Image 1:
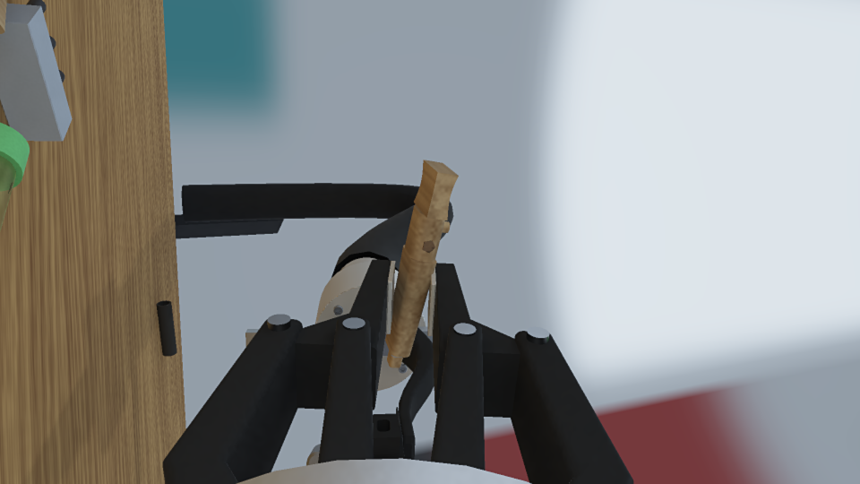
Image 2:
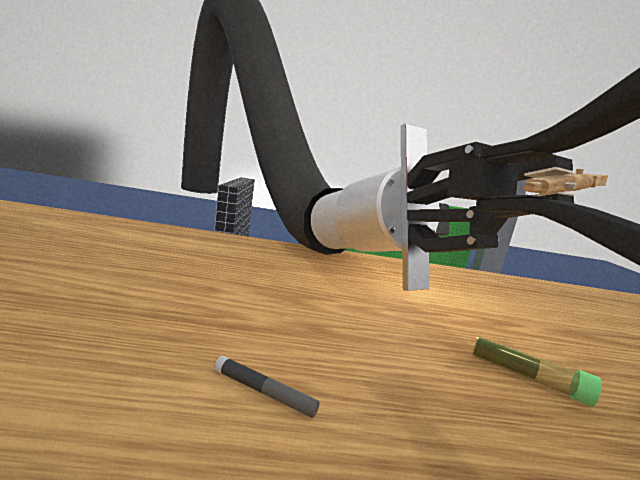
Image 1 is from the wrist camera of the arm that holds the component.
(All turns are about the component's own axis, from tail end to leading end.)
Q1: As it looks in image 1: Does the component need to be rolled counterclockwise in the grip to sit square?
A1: no
